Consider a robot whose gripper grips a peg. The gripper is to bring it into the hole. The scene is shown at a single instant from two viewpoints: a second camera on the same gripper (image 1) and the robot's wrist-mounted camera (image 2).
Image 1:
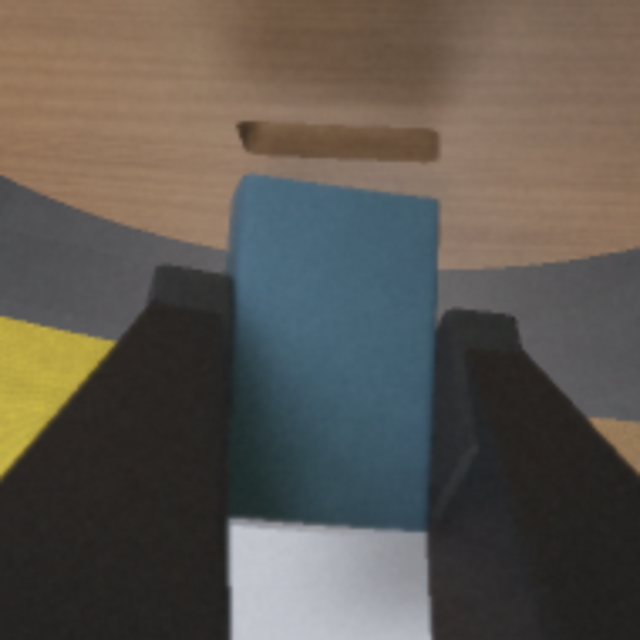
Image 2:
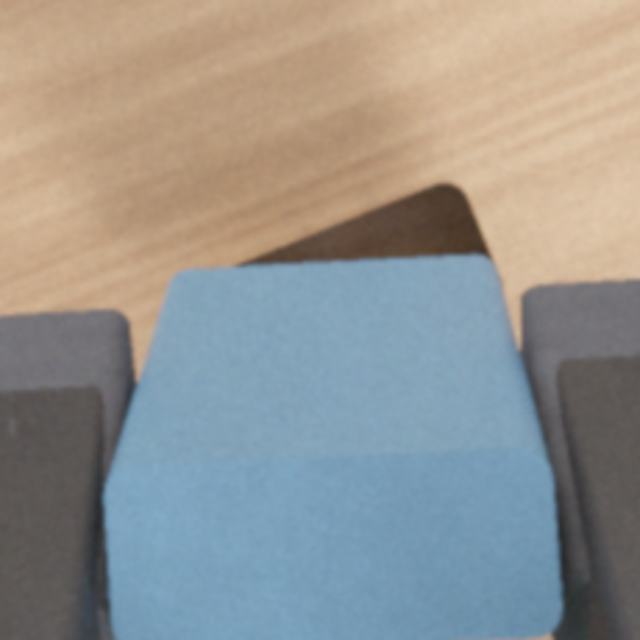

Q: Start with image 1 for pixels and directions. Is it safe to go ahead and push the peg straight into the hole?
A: Not yet. Roll the peg 19° counterclockwise, as seen from its back end. Then guide it straight in.

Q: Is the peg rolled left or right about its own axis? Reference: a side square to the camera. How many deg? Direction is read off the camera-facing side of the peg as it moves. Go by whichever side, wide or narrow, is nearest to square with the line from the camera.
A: Right, 13°
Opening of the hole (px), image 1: (339, 142)
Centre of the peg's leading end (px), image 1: (335, 200)
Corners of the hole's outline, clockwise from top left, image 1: (234, 120), (440, 128), (439, 163), (245, 154)
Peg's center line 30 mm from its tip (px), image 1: (316, 495)
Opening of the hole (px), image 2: (334, 301)
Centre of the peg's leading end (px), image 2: (335, 332)
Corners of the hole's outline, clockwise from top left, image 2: (157, 296), (459, 174), (512, 306), (210, 429)
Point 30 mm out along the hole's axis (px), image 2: (348, 472)
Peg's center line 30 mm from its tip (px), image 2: (332, 523)
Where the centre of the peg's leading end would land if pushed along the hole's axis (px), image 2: (333, 302)
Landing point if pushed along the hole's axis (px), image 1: (340, 142)
